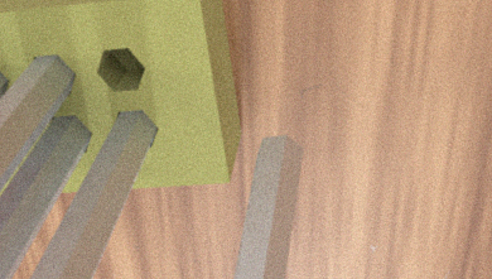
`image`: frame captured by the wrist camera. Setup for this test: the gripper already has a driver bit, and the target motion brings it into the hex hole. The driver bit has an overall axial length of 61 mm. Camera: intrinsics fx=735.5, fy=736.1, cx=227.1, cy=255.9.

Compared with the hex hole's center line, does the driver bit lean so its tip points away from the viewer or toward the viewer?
Toward

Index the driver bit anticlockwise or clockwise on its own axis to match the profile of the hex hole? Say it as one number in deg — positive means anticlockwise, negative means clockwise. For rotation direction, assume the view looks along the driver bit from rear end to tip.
-8

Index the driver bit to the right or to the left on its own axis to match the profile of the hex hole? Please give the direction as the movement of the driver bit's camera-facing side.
Right
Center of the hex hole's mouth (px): [120, 70]
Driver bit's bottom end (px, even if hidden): [280, 148]
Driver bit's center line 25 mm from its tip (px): [260, 270]
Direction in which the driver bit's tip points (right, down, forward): [0.16, -0.81, 0.56]
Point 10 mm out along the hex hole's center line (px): [105, 95]
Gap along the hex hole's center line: 6.3 mm
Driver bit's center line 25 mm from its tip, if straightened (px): [268, 233]
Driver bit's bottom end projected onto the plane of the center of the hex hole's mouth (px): [283, 131]
